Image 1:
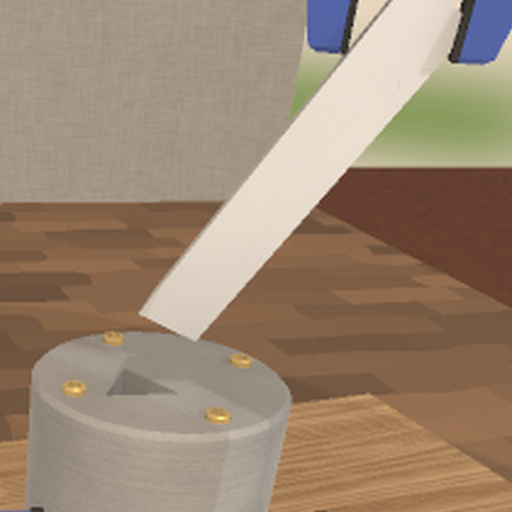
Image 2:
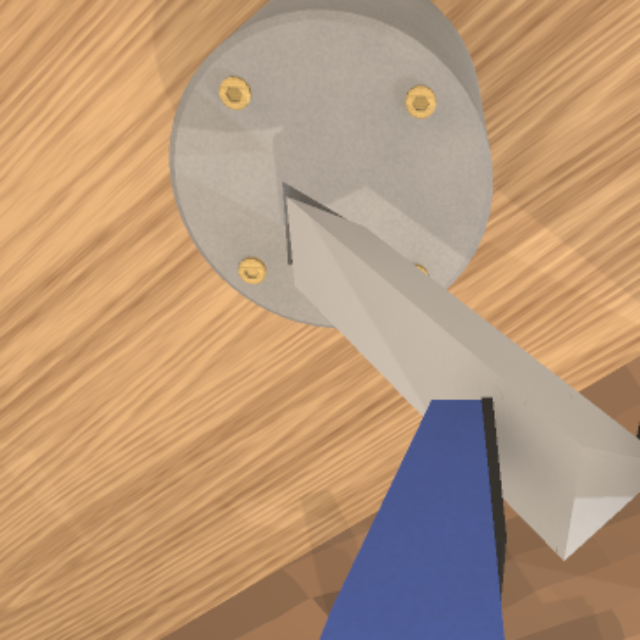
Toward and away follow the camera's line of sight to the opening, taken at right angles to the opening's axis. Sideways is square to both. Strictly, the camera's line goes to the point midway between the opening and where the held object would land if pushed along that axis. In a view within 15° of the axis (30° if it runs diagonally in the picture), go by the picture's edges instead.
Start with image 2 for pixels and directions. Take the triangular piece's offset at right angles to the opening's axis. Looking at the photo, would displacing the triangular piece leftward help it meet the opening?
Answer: Yes
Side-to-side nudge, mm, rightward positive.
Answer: -1.6 mm
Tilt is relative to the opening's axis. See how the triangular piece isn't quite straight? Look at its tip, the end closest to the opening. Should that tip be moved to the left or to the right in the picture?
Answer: Right
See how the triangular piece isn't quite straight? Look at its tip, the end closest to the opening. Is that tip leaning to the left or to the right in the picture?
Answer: Left
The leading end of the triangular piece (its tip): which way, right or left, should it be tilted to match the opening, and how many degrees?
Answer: Right, 29°
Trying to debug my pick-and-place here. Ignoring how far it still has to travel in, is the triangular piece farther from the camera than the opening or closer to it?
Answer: Closer
